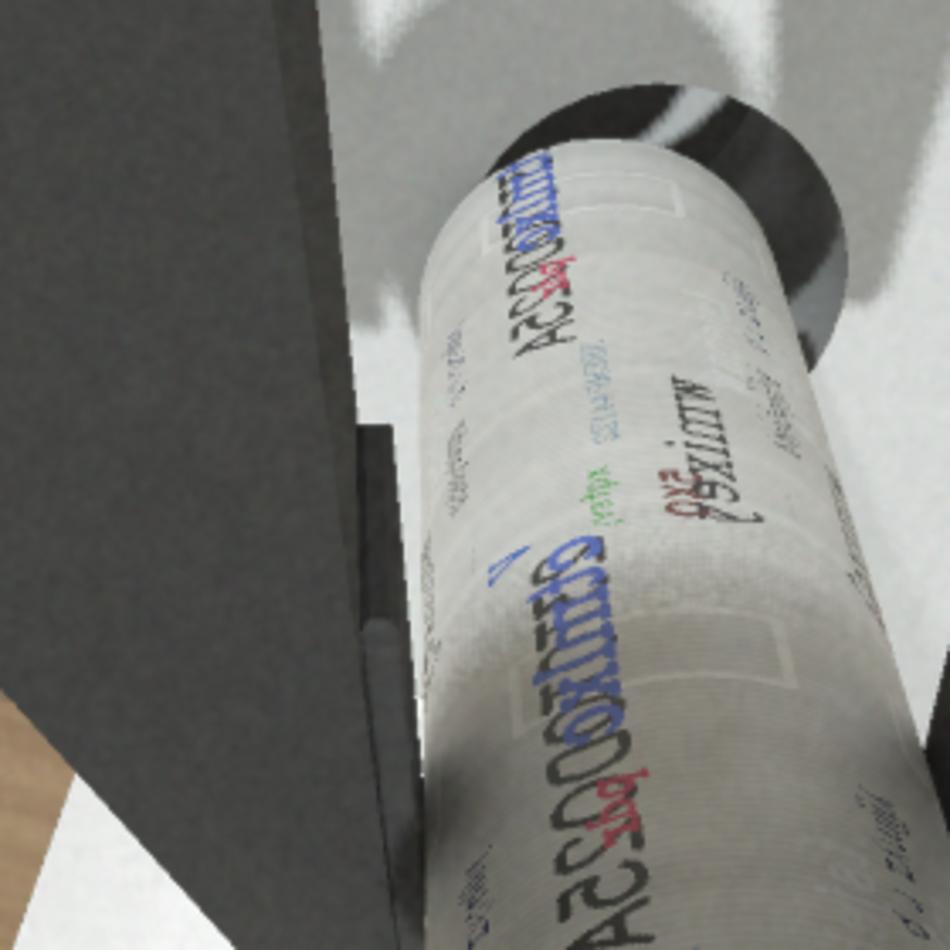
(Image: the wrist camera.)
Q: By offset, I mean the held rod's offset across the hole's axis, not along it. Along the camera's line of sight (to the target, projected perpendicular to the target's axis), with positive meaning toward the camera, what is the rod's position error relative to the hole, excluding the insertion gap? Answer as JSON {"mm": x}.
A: {"mm": -1.5}
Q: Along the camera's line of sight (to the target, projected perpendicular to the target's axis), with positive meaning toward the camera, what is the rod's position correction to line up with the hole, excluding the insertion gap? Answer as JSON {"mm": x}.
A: {"mm": 1.5}
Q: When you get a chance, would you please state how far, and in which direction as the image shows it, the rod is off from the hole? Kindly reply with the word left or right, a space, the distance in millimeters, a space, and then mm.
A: left 4.1 mm
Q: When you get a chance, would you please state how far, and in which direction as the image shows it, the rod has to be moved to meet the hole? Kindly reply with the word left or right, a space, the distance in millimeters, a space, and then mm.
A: right 4.1 mm
